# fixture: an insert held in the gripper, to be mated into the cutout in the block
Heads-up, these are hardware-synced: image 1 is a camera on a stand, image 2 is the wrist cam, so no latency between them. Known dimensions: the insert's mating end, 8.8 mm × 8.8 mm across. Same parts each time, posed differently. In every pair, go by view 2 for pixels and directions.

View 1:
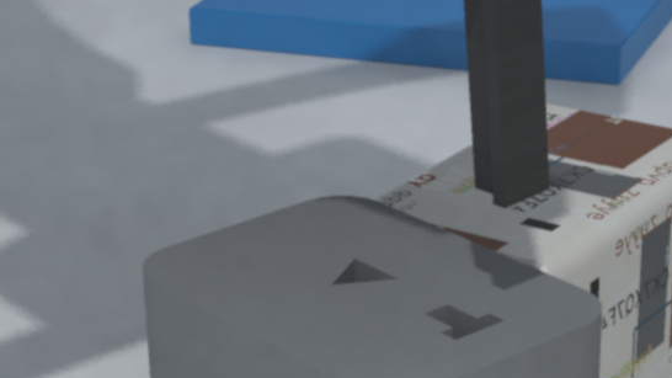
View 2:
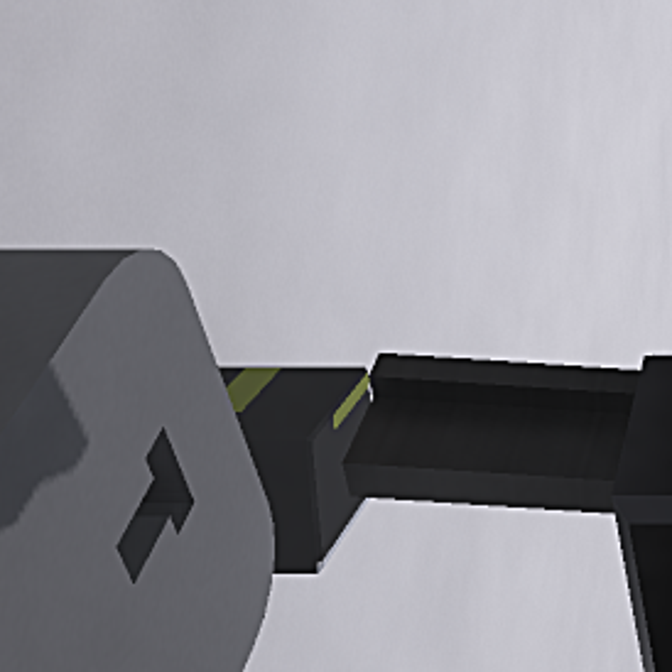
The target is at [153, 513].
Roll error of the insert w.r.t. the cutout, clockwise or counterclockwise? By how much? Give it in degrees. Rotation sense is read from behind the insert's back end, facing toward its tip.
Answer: 0 degrees
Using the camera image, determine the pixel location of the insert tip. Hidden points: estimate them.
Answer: [367, 433]

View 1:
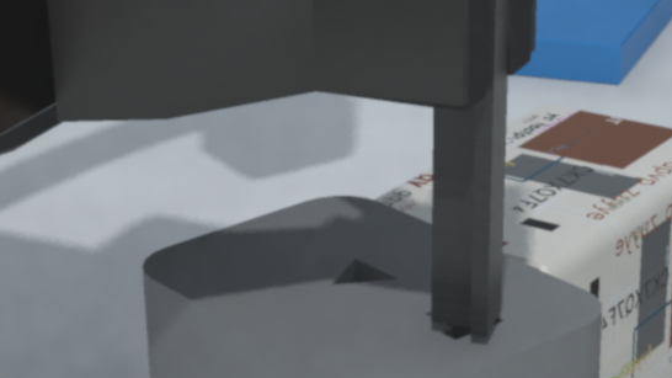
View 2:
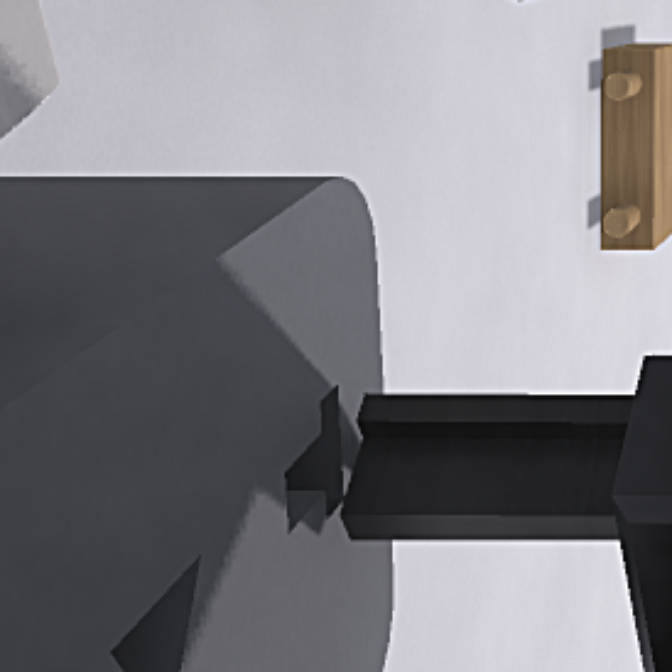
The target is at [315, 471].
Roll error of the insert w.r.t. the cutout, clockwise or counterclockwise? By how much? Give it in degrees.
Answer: 34 degrees counterclockwise
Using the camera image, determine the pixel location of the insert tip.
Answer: [361, 474]

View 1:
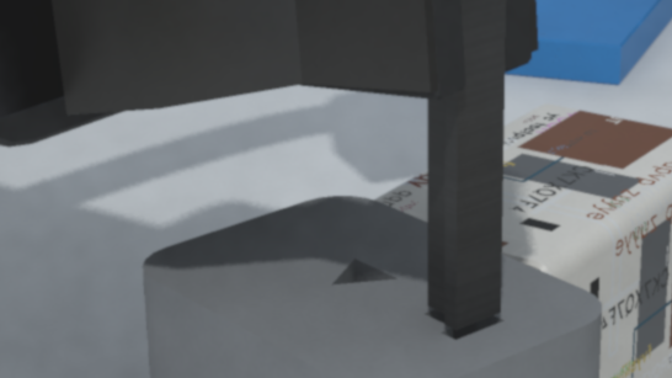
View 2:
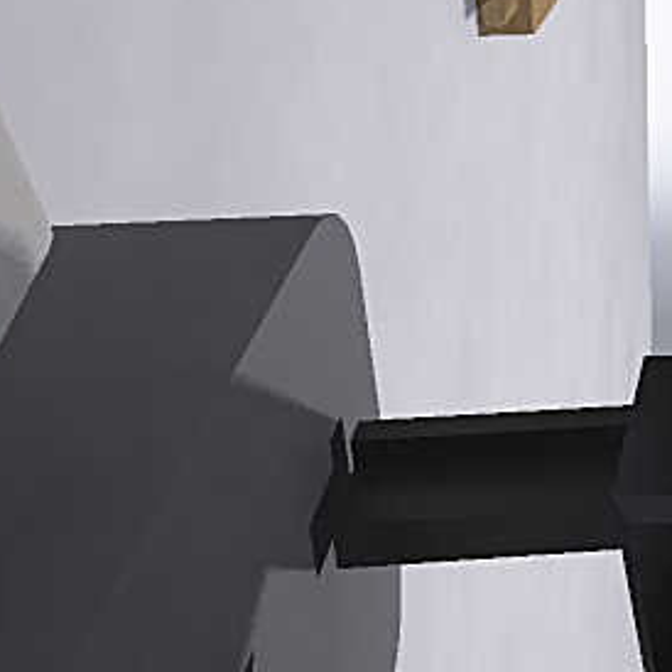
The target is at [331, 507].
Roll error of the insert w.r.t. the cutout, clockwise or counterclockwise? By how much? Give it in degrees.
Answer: 0 degrees
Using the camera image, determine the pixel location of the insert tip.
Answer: [349, 506]

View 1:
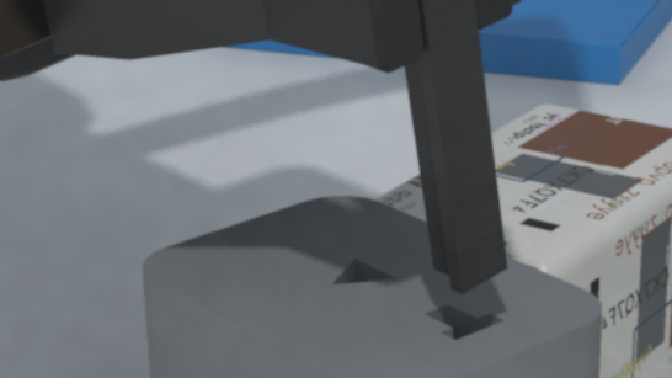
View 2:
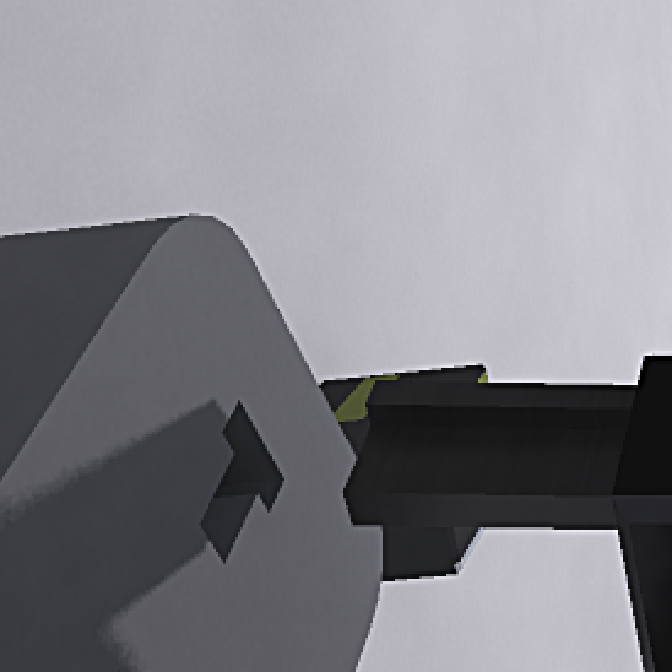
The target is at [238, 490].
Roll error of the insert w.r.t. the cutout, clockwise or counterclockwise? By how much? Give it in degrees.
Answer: 0 degrees
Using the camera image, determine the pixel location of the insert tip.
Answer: [367, 461]

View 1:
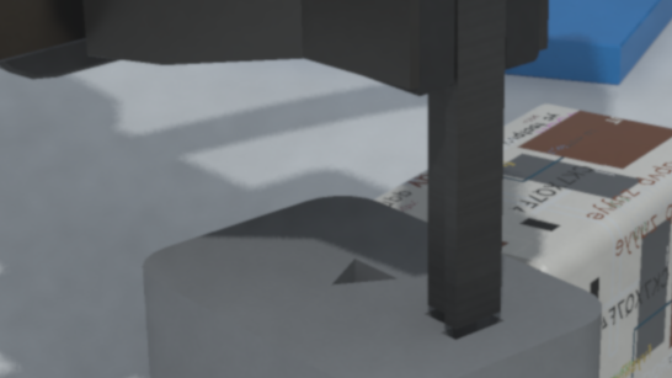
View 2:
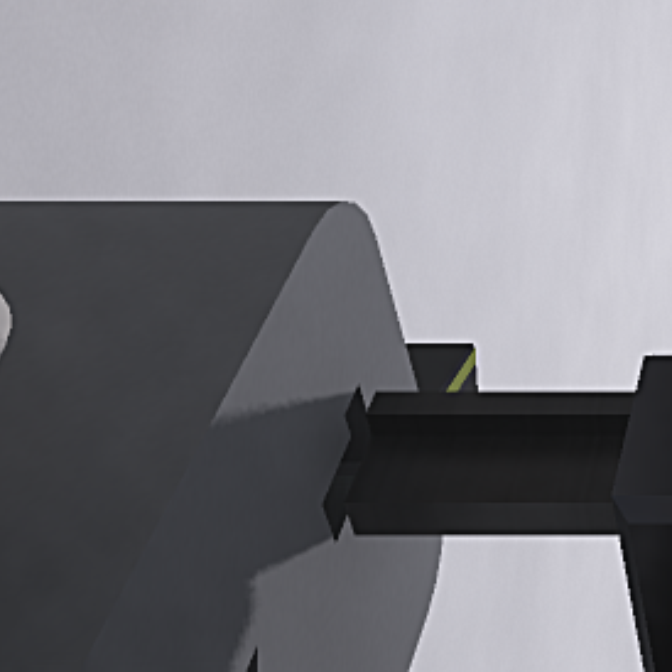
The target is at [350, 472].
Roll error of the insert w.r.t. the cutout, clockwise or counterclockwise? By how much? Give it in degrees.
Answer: 0 degrees
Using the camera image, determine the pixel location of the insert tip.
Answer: [368, 472]
